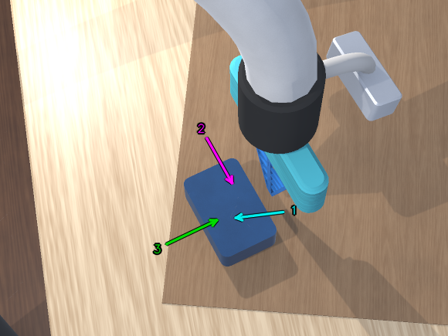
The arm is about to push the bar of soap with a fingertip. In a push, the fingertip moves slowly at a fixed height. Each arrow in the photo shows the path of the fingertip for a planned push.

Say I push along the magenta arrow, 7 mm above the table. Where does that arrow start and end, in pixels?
From (206, 138) to (232, 183)

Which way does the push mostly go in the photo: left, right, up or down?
down

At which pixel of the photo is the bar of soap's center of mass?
(229, 211)

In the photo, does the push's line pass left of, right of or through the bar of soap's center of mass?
Right of it

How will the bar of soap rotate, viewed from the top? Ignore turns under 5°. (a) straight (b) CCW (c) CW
c
